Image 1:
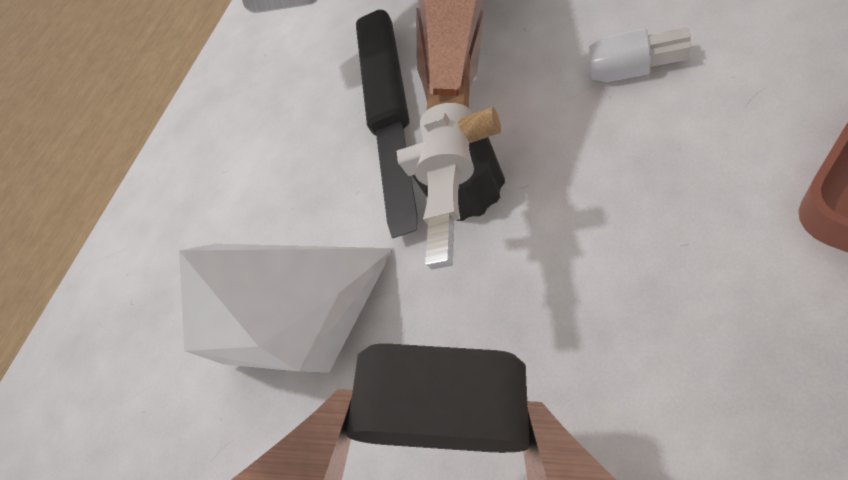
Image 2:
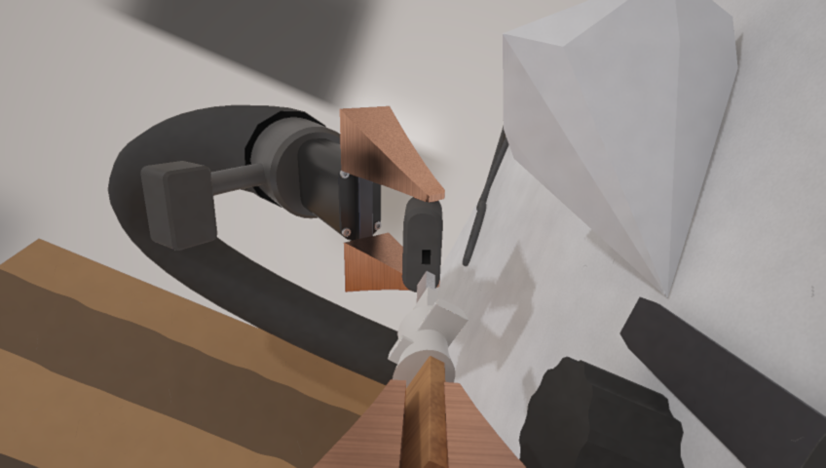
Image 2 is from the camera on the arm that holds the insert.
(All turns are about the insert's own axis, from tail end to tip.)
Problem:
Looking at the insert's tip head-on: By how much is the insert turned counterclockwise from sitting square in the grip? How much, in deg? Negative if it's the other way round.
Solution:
28

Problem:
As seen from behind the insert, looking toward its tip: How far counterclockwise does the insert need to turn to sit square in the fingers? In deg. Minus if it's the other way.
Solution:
28
